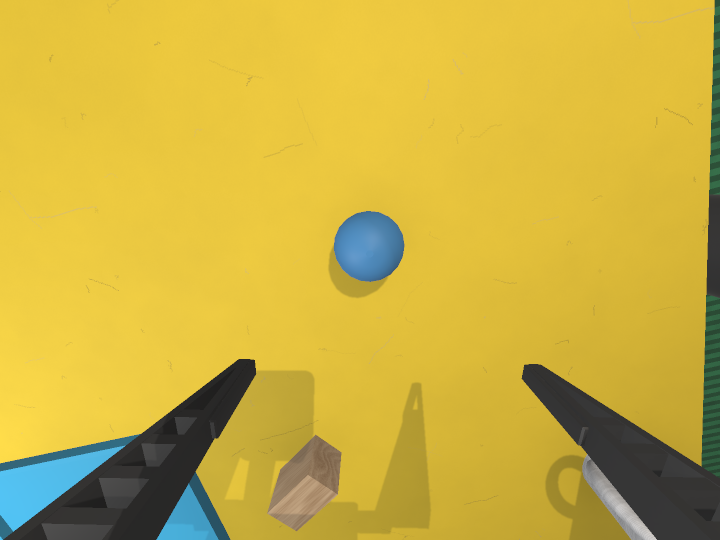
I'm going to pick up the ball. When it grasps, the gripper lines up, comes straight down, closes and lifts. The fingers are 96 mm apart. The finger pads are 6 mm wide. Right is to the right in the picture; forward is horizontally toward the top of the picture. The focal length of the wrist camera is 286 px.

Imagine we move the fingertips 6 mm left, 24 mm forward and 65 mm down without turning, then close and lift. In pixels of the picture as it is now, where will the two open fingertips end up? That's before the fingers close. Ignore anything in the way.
(283, 259) and (454, 262)

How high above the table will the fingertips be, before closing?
40 mm

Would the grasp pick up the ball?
No
